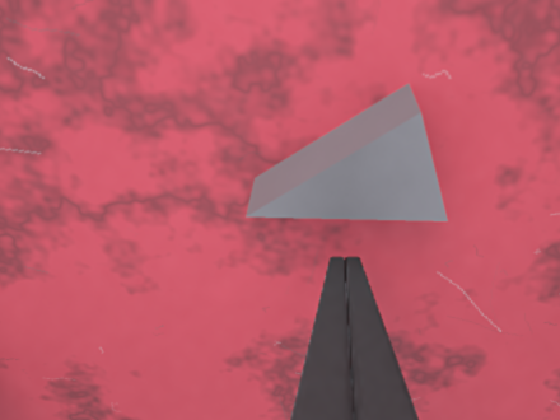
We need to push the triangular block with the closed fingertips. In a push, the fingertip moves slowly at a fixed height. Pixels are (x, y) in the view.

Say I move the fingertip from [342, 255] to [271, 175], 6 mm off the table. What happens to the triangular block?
It slides, and turns clockwise by about 25° (seen from above).
